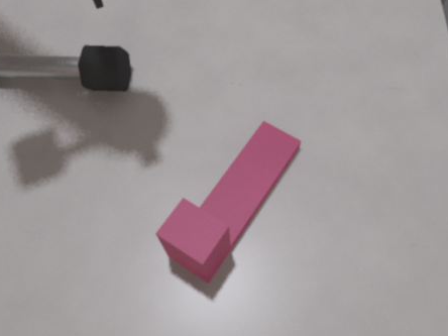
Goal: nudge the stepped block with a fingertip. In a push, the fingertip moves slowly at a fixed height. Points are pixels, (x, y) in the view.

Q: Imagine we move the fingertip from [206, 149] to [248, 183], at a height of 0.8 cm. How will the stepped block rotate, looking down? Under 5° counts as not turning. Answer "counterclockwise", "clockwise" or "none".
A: clockwise
